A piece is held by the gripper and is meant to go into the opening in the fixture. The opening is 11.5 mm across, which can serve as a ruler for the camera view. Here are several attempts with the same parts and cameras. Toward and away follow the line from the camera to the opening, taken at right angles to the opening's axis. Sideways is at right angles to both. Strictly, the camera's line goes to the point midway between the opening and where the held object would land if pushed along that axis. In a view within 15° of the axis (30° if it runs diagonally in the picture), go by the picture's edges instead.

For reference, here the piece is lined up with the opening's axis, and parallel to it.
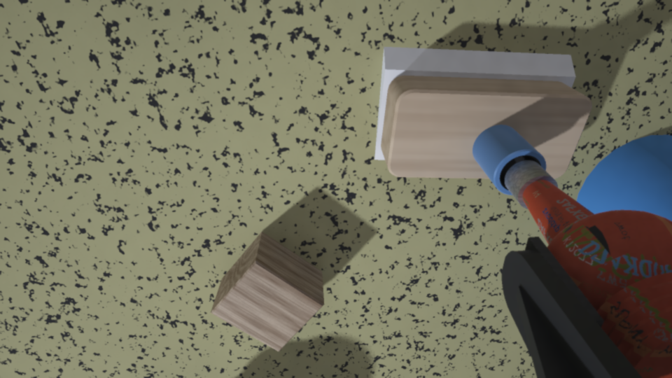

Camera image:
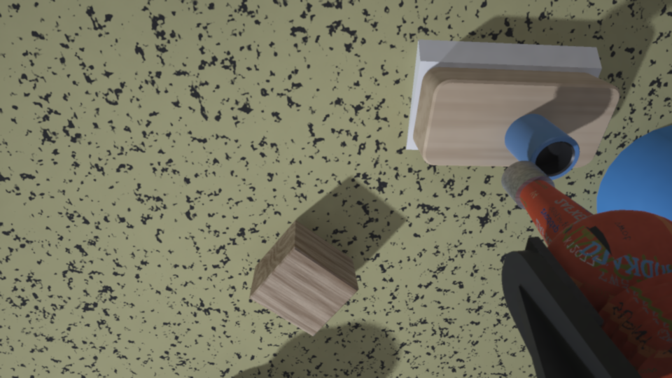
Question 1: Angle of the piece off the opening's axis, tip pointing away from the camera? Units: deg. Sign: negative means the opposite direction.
-1
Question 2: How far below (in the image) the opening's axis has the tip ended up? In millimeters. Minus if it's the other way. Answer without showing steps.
10.6
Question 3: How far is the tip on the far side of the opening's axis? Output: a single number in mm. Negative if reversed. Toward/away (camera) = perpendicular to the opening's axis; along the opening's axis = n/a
-10.5
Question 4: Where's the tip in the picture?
(518,176)
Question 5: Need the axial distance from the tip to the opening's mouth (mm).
7.5 mm

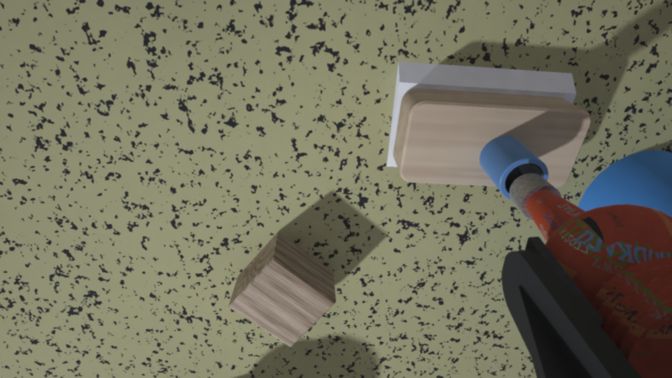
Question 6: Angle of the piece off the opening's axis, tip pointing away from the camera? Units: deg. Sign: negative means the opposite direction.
5
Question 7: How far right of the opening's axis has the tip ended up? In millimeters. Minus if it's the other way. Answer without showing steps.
-1.2
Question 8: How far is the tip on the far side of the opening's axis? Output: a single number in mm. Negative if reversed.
-3.7
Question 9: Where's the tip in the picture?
(527,189)
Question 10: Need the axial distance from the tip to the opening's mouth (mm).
8.6 mm

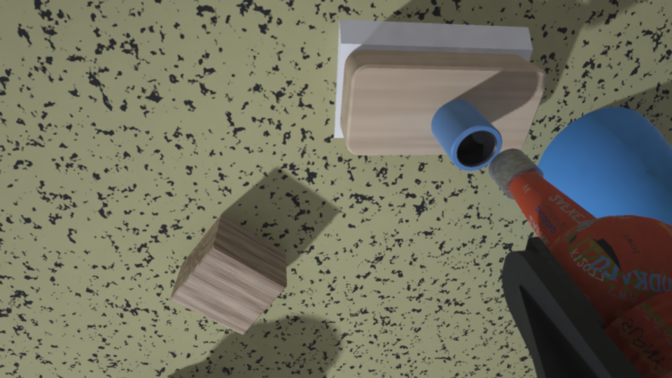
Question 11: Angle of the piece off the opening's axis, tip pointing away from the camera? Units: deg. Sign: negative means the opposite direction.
-7
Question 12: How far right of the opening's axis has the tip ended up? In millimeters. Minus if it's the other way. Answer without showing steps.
3.4
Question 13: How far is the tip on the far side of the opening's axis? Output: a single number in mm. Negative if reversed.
5.3
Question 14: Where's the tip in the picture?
(505,163)
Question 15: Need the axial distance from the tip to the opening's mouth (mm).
6.7 mm

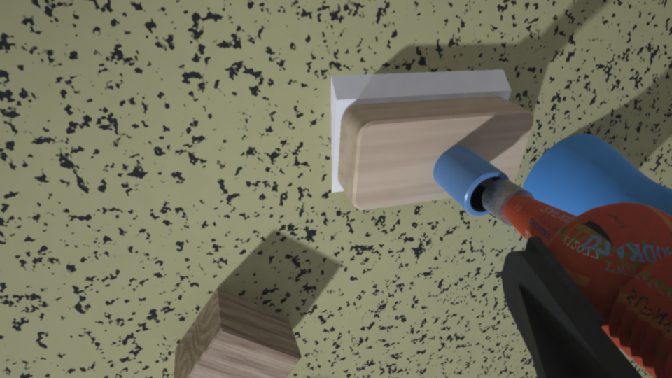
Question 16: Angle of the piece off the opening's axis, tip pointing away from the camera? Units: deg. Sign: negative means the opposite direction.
10
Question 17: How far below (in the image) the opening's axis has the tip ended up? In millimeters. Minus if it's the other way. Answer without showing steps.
-1.6
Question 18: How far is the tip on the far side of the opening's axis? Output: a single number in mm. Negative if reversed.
2.1
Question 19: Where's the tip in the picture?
(497,195)
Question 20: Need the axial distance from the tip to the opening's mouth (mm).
1.1 mm

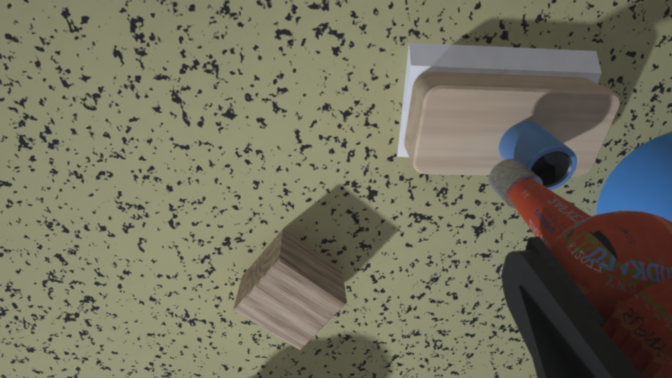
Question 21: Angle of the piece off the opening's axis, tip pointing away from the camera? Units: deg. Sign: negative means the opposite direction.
-7
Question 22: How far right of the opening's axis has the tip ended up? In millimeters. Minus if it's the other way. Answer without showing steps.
-10.0
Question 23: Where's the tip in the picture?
(505,174)
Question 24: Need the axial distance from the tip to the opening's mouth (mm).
0.9 mm

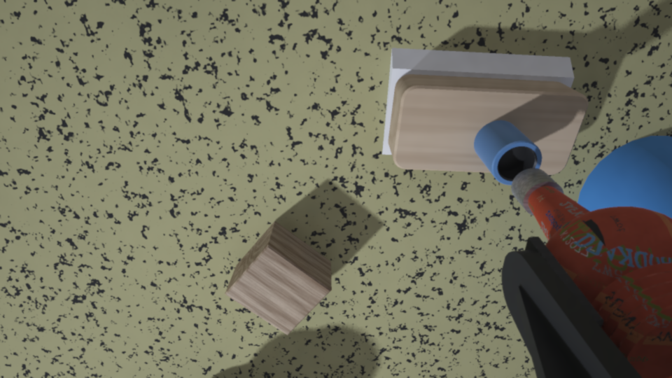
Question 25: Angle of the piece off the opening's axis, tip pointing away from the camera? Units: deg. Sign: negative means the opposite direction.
3
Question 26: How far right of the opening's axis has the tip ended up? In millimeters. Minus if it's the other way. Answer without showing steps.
-1.3
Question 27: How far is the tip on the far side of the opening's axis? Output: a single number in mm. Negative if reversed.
1.5
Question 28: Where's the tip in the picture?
(529,184)
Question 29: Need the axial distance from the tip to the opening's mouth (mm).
9.6 mm

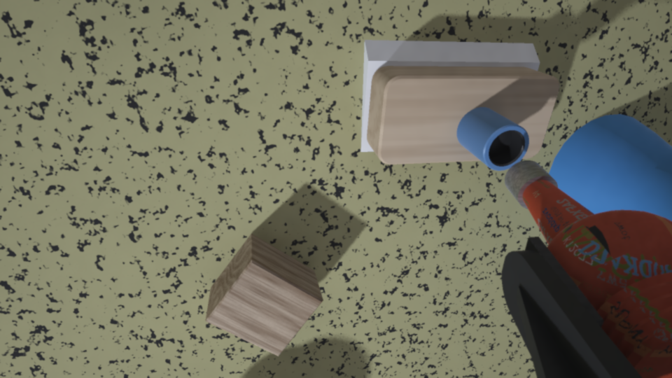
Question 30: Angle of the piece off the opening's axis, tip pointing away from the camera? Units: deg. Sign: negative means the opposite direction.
5
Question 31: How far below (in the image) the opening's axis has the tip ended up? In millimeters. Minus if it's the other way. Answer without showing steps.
3.9
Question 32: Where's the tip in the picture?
(522,175)
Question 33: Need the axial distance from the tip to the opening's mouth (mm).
11.4 mm
